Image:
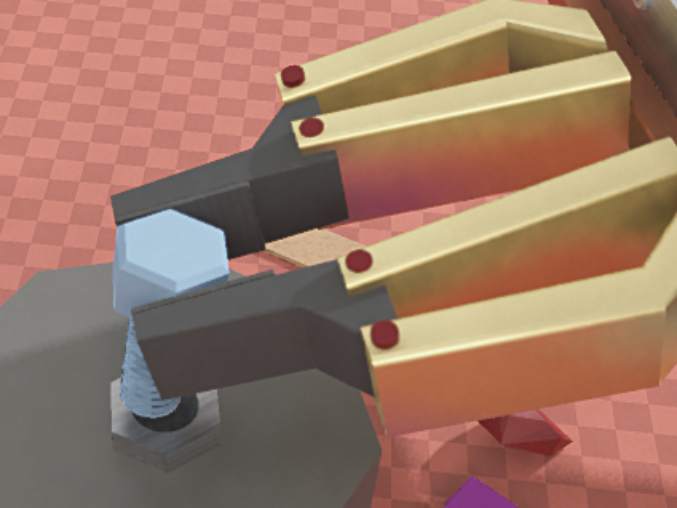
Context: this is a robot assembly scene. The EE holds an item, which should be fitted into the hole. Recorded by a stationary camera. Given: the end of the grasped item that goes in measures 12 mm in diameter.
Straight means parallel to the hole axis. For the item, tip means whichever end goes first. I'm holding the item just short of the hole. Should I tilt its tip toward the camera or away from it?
Away from the camera.
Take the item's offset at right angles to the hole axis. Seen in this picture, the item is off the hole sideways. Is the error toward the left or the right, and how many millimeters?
Toward the left, 2.9 mm
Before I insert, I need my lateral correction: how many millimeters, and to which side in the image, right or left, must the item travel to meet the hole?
2.9 mm, right
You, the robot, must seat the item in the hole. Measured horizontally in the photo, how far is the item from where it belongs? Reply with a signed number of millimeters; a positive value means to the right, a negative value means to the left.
-2.9 mm
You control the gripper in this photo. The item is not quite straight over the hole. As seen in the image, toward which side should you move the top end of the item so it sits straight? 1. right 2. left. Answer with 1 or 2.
2
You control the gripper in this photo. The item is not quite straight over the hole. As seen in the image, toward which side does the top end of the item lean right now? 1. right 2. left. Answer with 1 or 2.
1
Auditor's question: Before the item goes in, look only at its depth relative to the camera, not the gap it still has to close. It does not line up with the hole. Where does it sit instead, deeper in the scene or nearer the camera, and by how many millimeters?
Nearer the camera, 1.1 mm
